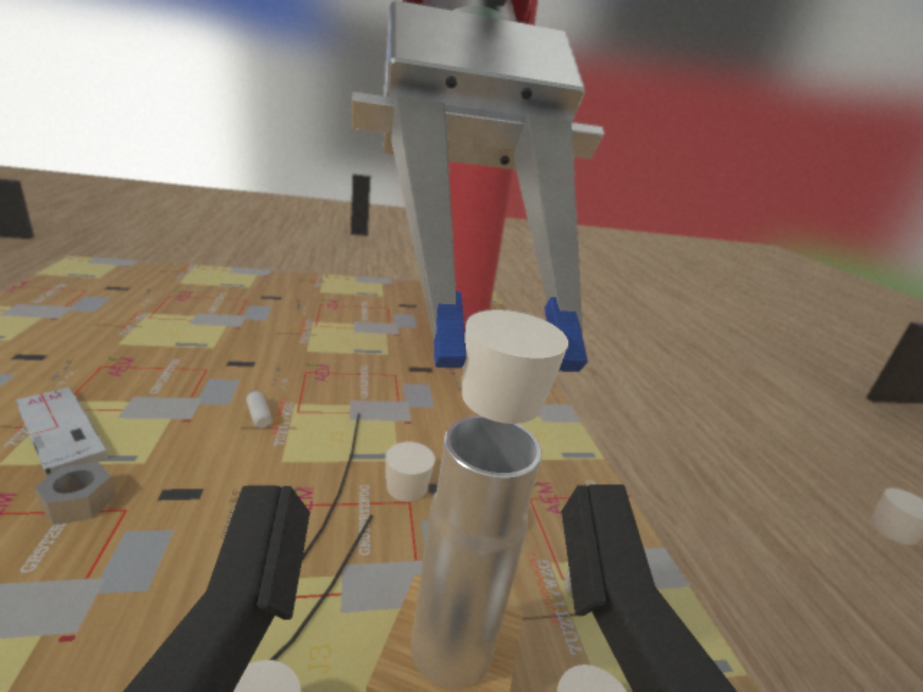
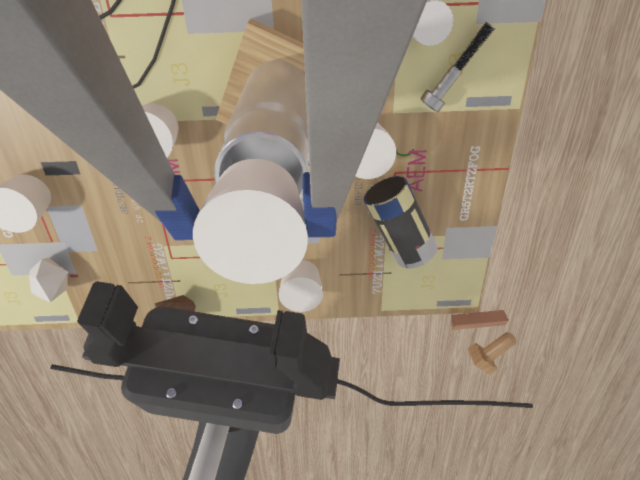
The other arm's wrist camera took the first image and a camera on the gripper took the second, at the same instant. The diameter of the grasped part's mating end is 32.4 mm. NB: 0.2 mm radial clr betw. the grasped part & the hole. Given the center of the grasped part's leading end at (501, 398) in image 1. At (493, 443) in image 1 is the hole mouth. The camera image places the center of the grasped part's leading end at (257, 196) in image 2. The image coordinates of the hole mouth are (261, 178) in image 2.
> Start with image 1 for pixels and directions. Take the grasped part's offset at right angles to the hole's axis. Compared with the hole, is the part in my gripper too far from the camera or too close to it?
It's too far from the camera.
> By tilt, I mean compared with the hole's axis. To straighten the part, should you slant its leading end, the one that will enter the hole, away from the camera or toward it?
toward
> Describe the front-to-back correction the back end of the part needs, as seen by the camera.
Leaning away from the camera
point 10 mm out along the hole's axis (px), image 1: (498, 420)
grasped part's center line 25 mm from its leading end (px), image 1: (515, 337)
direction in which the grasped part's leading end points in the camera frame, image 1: [-0.15, 0.87, 0.46]
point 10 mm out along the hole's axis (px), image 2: (259, 189)
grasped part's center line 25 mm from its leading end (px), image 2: (251, 236)
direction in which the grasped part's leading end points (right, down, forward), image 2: [-0.04, -0.57, 0.82]
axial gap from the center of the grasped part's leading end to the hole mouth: 18.6 mm
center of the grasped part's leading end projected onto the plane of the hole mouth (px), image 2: (262, 174)
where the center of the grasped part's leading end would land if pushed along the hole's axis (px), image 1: (493, 440)
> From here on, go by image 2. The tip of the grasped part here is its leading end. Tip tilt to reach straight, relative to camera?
2° away from the camera.
